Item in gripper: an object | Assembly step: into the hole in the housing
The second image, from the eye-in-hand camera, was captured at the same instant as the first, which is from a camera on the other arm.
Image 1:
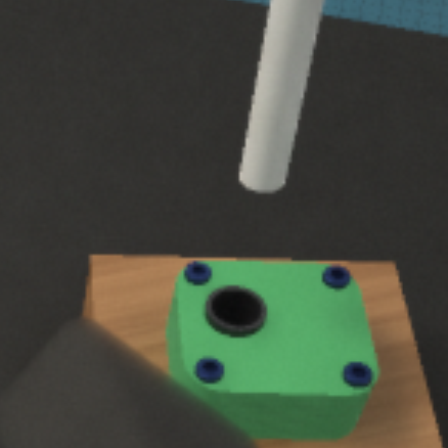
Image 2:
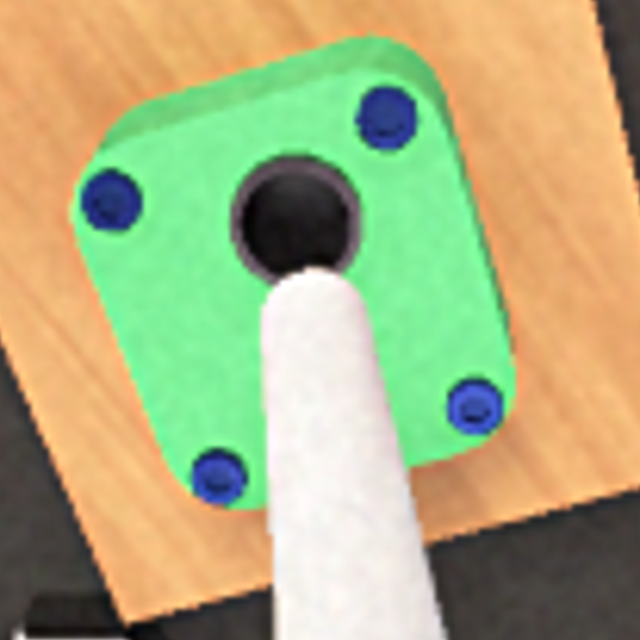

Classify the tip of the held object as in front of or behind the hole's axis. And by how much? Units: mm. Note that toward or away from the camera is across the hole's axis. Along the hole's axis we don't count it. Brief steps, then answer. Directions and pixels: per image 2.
Image 2: tip at x=315, y=324, hole at x=296, y=226
Image 1: tip at x=262, y=178, hole at x=236, y=307
Let g be the gap along the axis, d the offset away from image 2's camera, and s the offset to the right in image 2
s ≈ 3.6 mm
In image 2 it looks 7.9 mm out along the axis: 0.3 g + 0.95 d - 0.03 s = 7.9
In image 1 it looks 28.0 mm out along the axis: 0.7 g - 0.14 d + 0.7 s = 28.0
Solving: g = 35.8 mm, d = -2.9 mm
So: In front, 2.9 mm
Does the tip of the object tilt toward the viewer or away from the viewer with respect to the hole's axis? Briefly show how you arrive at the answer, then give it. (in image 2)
Tip at x=315, y=324
50 mm back along its center line: x=346, y=544
If it were straight, that would be at x=273, y=587
The difference has a component of 53.5 px toward the viewer
At about 13.56 px/mm, that's 53.5 / 13.56 = 3.9 mm
Its rear end leans asin(3.9 / 50) = 4° that way, so its tip points away from the viewer
So: Away
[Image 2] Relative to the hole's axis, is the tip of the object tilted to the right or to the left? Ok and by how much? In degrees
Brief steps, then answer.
Tip at x=315, y=324
50 mm back along its center line: x=346, y=544
If it were straight, that would be at x=273, y=587
The difference has a component of 63.1 px to the right
At about 15.31 px/mm, that's 63.1 / 15.31 = 4.1 mm
Its rear end leans asin(4.1 / 50) = 5° that way, so its tip points to the left
So: Left, 5°
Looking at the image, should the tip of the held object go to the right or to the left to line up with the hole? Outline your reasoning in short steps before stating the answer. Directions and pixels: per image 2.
Tip at x=315, y=324, hole at x=296, y=226
Gap along the axis ≈ 36.1 mm
Pushed straight in, it lands at x=333, y=206
Its miss has a component of 33.5 px to the right
Scale that way ≈ 9.44 px/mm
Offset = 33.5 / 9.44 = 3.5 mm
So: Left
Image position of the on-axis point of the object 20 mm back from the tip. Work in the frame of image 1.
x=278, y=96
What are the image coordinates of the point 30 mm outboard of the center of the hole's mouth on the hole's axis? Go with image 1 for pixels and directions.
x=262, y=214
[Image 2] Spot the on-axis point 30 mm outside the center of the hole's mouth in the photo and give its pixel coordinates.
x=275, y=323
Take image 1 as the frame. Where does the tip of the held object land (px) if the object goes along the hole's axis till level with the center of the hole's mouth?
x=230, y=293
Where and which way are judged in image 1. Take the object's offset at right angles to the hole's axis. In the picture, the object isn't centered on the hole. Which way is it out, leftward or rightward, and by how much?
Leftward, 2.1 mm
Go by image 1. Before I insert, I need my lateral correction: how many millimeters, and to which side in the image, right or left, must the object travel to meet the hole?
2.1 mm, right
